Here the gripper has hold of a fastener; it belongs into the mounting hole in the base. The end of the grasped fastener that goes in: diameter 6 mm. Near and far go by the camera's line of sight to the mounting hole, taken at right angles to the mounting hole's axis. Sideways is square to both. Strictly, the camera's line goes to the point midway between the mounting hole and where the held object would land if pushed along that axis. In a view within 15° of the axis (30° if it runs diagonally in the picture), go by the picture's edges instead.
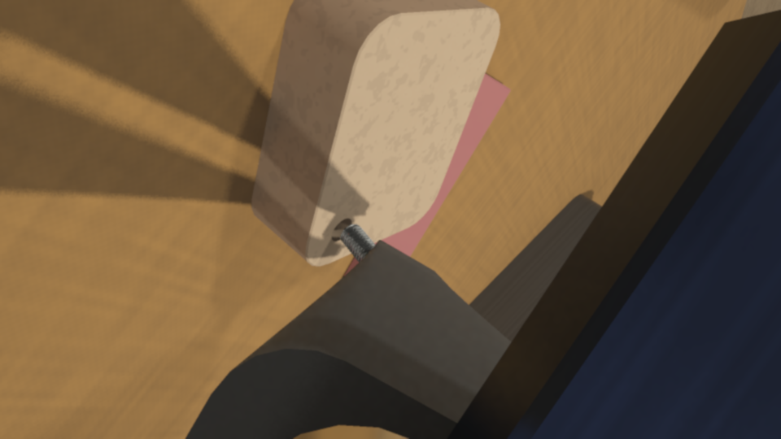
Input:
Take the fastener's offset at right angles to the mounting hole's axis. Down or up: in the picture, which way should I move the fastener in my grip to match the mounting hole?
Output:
down
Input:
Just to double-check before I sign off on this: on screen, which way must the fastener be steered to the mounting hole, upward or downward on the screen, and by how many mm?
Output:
Downward, 0.8 mm
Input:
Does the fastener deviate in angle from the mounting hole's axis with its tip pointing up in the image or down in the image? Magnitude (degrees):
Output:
9 deg up
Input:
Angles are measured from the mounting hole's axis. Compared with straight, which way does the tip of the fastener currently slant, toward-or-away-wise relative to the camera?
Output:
Away from the camera
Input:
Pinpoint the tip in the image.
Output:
(350, 232)
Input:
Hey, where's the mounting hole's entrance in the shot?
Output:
(341, 229)
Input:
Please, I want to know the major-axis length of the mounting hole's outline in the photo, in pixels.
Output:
28
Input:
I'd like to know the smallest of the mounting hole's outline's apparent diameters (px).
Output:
13
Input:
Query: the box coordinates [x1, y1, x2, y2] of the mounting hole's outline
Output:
[331, 218, 351, 241]
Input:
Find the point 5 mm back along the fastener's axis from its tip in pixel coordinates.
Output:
(360, 245)
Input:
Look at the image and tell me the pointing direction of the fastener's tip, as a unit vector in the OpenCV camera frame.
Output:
[-0.54, -0.61, 0.58]
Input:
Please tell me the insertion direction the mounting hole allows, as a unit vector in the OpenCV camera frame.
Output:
[-0.71, -0.55, 0.43]
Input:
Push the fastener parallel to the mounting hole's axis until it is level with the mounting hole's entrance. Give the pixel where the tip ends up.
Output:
(343, 227)
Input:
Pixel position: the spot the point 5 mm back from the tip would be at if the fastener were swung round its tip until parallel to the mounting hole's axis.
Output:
(364, 244)
